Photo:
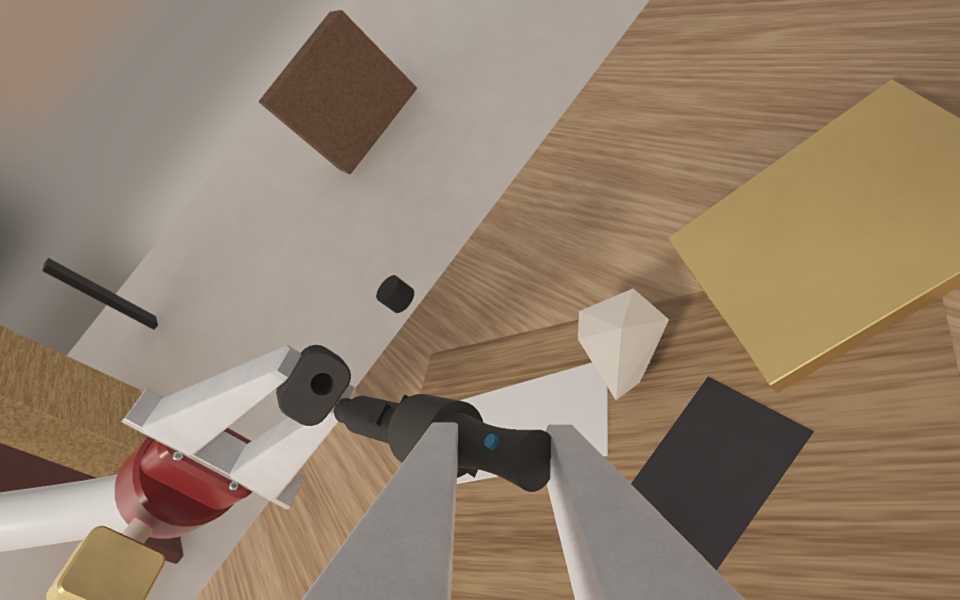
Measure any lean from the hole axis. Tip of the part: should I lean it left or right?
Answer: Right.

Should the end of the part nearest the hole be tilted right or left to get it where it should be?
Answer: right

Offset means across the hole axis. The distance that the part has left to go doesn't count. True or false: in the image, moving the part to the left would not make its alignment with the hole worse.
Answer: True

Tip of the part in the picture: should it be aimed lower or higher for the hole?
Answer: higher

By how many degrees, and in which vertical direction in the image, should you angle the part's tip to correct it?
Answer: 4.3° up
